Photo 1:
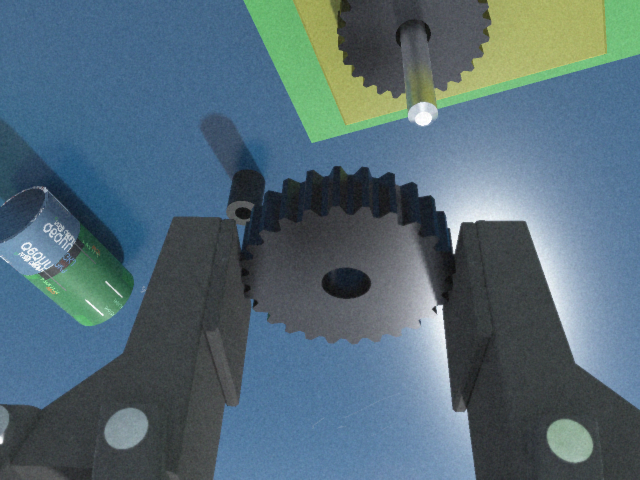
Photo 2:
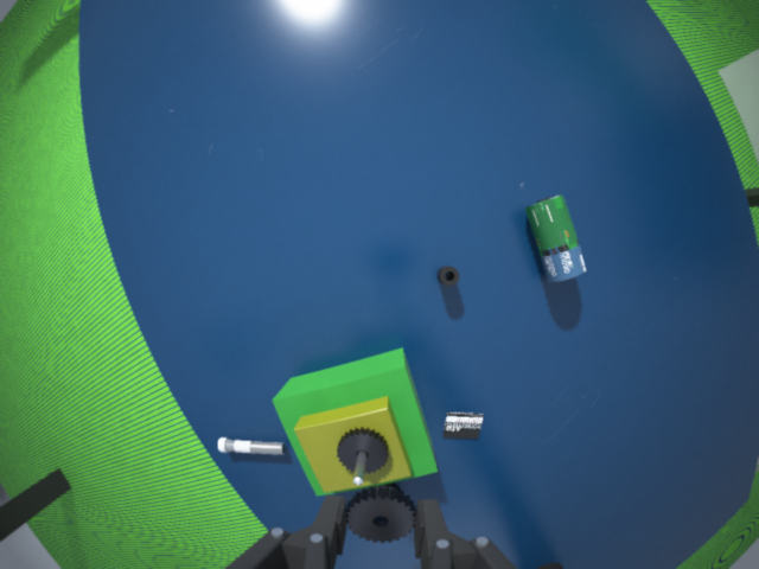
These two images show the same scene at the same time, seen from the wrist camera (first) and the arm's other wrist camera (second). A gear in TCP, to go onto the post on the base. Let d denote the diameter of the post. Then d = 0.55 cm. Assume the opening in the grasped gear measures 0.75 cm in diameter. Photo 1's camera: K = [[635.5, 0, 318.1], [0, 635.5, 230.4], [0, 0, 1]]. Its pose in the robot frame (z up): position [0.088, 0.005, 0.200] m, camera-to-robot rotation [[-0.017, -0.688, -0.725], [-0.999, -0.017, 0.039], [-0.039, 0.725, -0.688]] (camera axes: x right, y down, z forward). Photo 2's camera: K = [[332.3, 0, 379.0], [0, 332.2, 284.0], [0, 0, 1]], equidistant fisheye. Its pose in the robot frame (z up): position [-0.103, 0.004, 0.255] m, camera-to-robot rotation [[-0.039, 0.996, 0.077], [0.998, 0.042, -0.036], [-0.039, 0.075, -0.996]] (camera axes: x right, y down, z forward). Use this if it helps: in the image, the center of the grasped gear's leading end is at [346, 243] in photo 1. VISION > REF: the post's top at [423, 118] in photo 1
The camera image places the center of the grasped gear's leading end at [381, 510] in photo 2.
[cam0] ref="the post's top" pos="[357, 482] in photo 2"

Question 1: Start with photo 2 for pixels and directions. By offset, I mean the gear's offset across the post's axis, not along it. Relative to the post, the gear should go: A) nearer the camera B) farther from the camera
B
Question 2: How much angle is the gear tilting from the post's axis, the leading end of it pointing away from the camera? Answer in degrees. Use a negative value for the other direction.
0.0
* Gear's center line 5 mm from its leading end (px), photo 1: [346, 267]
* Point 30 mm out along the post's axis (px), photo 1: [438, 239]
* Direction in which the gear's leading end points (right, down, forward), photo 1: [0.04, -0.73, 0.69]
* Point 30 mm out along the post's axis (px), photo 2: [351, 519]
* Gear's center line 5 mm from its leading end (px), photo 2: [381, 517]
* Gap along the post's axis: 0.027 m
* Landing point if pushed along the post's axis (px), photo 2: [383, 478]
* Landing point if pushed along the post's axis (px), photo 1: [347, 138]
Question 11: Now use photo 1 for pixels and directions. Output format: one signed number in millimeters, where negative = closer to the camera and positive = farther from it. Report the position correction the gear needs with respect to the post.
-3
